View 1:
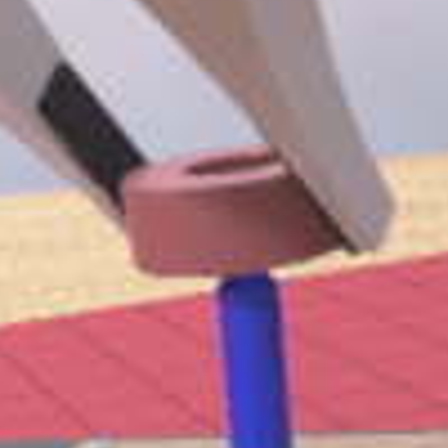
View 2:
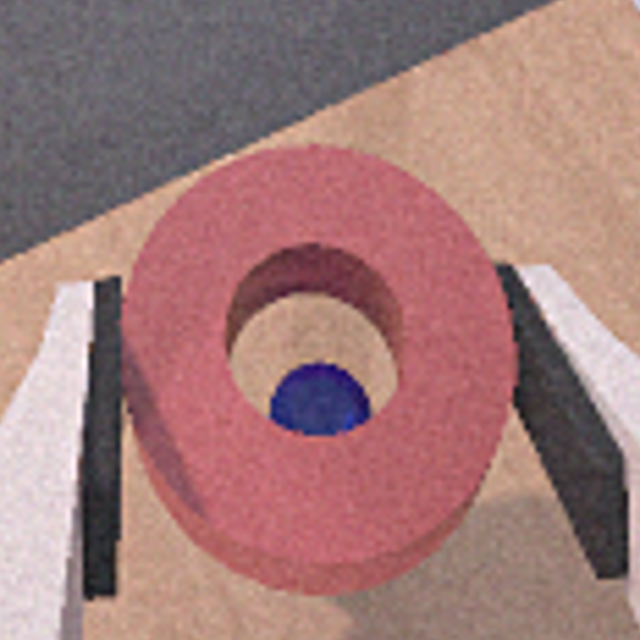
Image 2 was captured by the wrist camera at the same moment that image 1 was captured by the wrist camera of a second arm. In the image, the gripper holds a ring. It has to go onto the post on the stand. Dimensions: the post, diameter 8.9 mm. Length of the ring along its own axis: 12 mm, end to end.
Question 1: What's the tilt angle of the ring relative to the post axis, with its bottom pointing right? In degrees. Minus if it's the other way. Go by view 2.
1

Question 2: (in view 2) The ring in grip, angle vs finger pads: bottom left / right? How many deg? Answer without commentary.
2 degrees right

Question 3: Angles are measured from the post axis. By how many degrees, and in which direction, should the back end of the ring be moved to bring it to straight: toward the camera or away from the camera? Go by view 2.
3°, away from the camera

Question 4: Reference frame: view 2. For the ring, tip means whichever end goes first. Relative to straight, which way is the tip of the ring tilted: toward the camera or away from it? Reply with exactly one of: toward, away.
away

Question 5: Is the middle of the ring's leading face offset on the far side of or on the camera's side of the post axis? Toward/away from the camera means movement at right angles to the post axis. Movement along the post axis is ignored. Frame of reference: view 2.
far side

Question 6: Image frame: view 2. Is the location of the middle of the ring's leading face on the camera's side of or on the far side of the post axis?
far side

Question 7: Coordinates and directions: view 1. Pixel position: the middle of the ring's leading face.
(244, 250)

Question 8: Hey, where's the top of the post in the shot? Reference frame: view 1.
(245, 271)

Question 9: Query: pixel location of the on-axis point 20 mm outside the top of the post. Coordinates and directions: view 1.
(233, 124)

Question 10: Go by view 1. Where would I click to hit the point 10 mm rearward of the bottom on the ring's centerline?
(234, 178)

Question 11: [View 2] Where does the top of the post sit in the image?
(322, 409)

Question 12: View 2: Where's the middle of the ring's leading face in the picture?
(311, 382)

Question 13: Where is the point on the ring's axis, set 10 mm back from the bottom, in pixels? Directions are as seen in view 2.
(314, 344)

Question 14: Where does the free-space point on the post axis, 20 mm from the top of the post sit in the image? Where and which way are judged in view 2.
(337, 321)

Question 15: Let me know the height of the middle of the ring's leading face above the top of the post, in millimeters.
2.6

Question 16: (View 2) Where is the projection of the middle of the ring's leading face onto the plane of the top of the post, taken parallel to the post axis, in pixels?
(310, 392)

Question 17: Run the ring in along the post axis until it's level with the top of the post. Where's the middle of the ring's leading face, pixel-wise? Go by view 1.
(246, 268)

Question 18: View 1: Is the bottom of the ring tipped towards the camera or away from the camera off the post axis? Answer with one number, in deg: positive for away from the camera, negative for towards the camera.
1

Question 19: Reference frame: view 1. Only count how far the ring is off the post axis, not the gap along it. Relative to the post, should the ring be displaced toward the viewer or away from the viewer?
Toward the viewer

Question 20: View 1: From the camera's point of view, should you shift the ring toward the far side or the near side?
The near side

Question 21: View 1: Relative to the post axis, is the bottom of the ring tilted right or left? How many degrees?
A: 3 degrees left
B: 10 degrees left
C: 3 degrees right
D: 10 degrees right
C

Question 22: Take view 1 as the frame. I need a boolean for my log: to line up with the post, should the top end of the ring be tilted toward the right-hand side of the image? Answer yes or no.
yes
